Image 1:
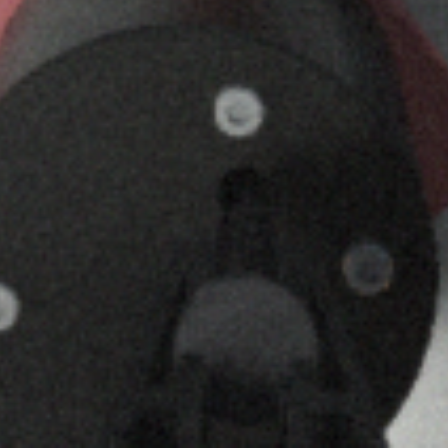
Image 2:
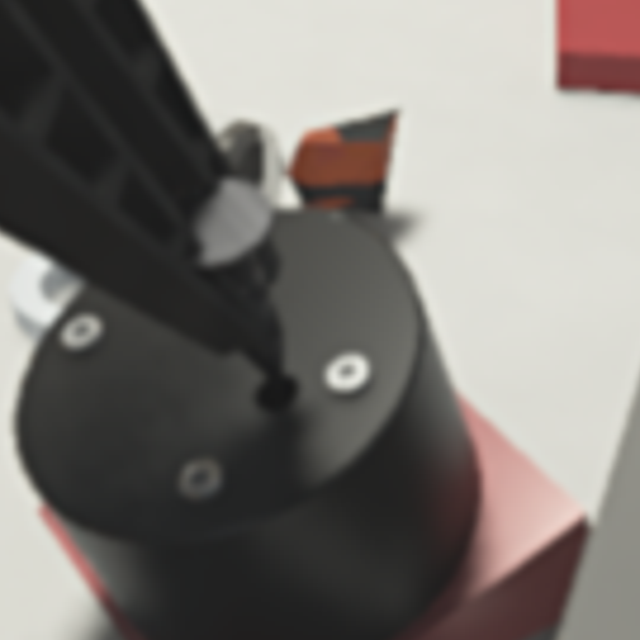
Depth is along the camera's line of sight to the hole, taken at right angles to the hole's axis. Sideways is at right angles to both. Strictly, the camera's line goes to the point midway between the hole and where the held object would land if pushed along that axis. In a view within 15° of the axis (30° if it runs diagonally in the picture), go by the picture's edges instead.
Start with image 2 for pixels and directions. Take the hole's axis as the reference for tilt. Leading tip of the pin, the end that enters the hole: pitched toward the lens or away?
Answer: Away

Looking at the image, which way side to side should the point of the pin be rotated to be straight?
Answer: Right

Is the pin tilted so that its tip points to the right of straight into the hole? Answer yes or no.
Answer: no

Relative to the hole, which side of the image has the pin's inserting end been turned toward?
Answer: Left
